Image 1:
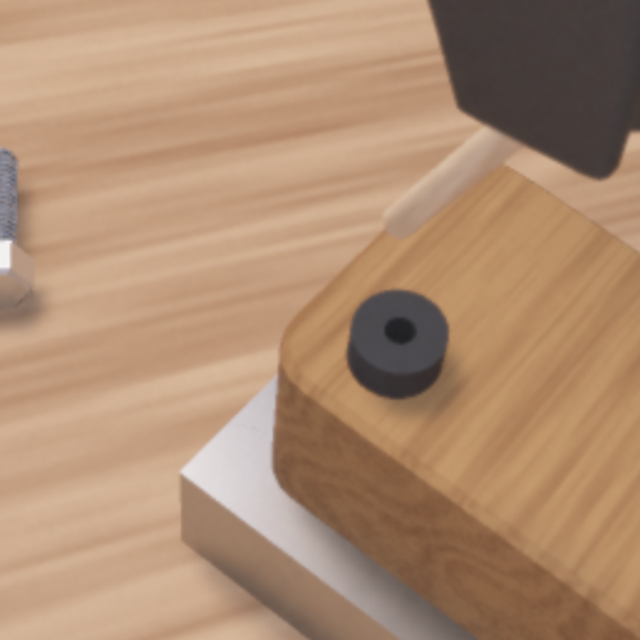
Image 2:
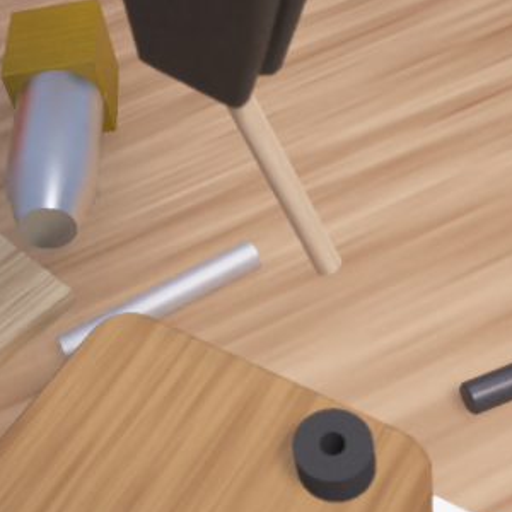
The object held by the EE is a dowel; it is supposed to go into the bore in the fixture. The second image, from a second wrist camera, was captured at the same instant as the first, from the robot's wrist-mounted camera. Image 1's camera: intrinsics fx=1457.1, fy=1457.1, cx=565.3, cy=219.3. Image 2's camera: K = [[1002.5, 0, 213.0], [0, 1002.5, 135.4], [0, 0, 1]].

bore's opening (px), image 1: (400, 330)
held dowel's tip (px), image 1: (399, 222)
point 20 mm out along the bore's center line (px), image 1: (417, 246)
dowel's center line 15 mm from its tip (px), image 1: (452, 178)
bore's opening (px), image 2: (332, 443)
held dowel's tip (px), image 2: (329, 266)
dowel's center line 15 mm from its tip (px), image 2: (286, 188)
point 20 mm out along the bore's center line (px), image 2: (321, 374)
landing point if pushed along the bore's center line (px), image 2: (347, 400)
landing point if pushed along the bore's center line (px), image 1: (371, 378)

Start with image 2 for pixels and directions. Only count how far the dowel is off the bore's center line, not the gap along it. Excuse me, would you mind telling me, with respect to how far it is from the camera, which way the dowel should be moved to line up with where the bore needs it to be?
Nearer the camera

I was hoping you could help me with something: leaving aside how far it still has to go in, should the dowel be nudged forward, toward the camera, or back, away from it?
forward

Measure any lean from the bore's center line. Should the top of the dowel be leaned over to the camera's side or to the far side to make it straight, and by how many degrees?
To the camera's side, 16 degrees.

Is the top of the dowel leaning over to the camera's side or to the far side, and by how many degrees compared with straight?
To the far side, 16 degrees.

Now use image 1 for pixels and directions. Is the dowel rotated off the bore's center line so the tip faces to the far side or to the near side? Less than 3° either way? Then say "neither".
far side
